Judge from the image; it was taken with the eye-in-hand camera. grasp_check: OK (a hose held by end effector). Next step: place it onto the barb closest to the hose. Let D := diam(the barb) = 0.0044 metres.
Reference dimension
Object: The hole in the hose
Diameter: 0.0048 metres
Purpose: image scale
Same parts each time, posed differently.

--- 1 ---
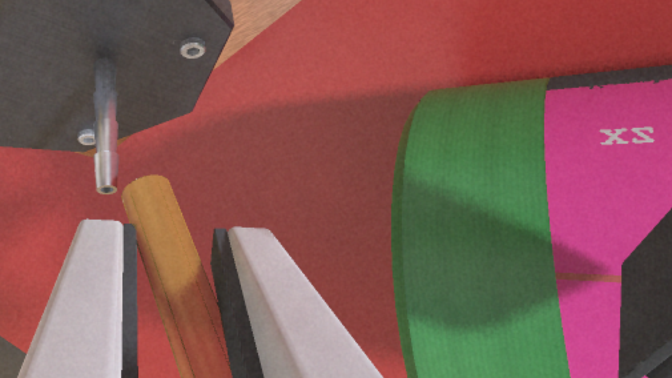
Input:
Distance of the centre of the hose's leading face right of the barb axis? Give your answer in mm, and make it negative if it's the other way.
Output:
6.1

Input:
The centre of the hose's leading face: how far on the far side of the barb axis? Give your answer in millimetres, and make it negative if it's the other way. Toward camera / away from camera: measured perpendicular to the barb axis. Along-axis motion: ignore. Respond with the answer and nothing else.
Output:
-4.0

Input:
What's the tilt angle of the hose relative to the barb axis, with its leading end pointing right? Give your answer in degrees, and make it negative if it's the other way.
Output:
-14
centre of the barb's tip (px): (106, 189)
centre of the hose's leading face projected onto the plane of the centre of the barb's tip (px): (144, 177)
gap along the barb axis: 2.1 mm

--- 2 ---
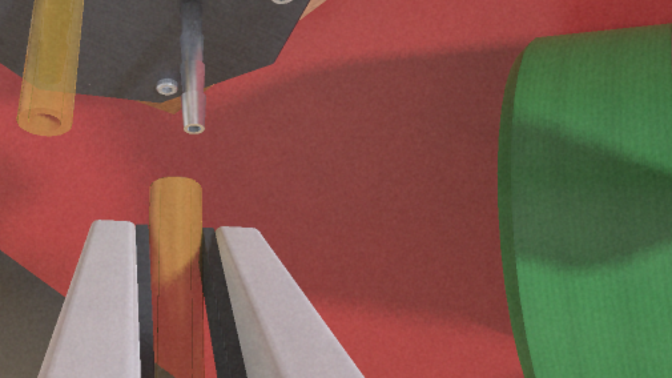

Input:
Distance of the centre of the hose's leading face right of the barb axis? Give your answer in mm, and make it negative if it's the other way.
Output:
-3.1

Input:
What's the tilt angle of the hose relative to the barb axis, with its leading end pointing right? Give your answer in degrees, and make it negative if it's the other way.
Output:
1
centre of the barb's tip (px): (194, 128)
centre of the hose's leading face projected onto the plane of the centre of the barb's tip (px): (175, 128)
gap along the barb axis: 10.3 mm

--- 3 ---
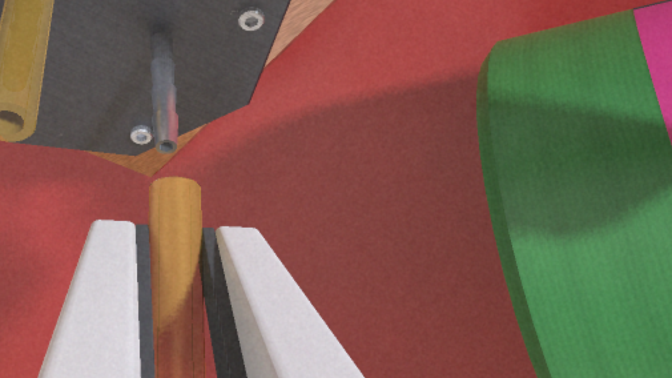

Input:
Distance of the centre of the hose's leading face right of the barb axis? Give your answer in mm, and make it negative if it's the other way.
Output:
1.0

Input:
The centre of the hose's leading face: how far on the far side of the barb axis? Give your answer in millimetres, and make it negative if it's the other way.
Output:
3.5

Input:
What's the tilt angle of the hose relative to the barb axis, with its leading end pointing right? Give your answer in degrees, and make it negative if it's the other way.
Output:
3
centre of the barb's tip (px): (166, 146)
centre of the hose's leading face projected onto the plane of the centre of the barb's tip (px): (173, 161)
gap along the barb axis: 5.0 mm

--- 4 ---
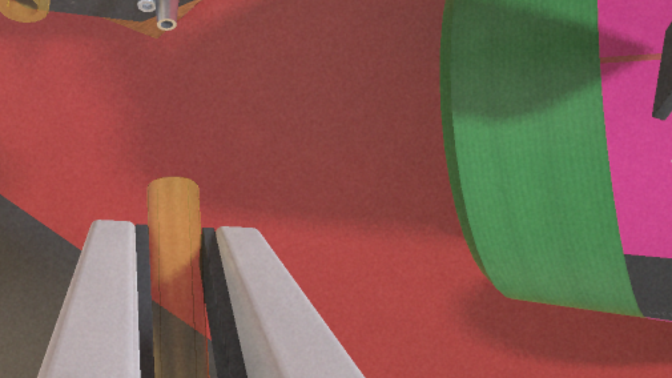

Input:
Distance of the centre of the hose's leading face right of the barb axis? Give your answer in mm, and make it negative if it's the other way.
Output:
1.0

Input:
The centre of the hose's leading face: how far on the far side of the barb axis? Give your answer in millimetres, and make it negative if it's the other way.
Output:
3.8

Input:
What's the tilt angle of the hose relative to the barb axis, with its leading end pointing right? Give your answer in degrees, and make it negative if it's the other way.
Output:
-2
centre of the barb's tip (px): (166, 24)
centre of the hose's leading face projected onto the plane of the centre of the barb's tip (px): (172, 37)
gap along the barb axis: 28.4 mm

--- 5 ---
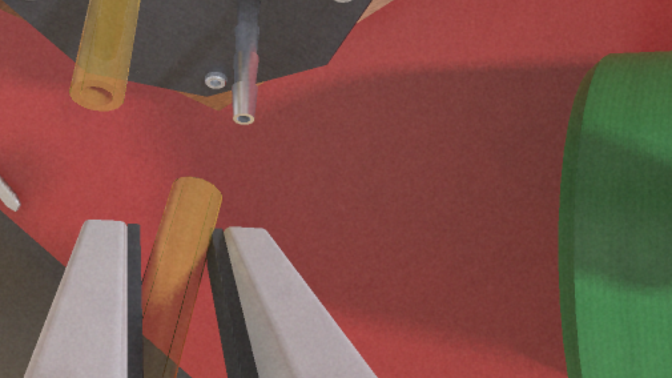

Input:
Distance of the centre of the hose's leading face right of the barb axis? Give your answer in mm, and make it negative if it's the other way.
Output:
-6.5

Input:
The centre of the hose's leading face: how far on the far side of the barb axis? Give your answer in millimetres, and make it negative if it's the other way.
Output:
1.9

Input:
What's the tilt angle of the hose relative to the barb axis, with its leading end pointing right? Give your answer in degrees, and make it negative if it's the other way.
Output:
10
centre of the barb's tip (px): (243, 119)
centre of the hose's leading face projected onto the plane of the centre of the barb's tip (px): (203, 122)
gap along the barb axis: 12.4 mm

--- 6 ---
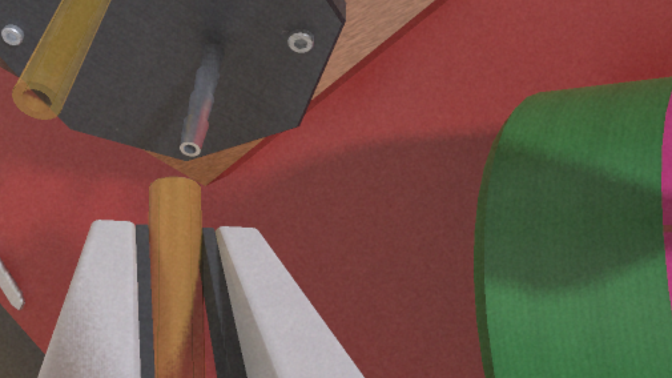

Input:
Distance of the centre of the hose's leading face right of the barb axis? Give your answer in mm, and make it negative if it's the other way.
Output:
-0.9

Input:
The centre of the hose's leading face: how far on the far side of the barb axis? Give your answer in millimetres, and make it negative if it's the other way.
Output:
-0.9

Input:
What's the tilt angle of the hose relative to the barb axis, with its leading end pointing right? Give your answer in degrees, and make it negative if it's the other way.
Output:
-13
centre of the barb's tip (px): (190, 149)
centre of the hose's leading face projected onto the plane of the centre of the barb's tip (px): (185, 144)
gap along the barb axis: 8.9 mm

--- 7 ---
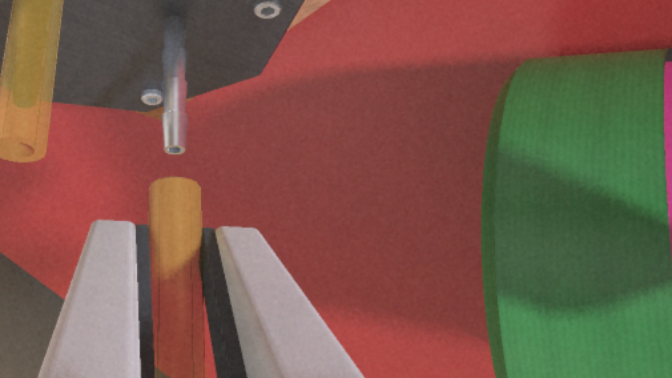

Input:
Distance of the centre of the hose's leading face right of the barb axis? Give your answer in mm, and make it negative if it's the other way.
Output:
0.0

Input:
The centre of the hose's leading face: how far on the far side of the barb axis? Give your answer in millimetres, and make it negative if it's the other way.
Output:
0.0

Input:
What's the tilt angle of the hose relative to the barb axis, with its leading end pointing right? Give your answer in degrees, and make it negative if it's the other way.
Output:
0
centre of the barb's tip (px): (174, 149)
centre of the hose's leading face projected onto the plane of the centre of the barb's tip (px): (174, 149)
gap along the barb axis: 6.2 mm

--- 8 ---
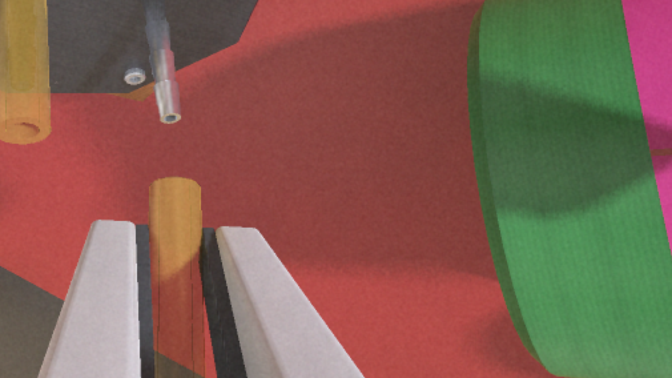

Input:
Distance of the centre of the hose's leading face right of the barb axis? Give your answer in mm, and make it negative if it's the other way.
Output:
-0.9

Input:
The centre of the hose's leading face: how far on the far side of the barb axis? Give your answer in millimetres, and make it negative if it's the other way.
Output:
0.6

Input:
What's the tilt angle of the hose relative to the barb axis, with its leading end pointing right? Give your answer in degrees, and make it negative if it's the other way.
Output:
7
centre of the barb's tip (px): (170, 118)
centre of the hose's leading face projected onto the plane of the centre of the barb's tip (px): (165, 120)
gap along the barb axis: 11.6 mm
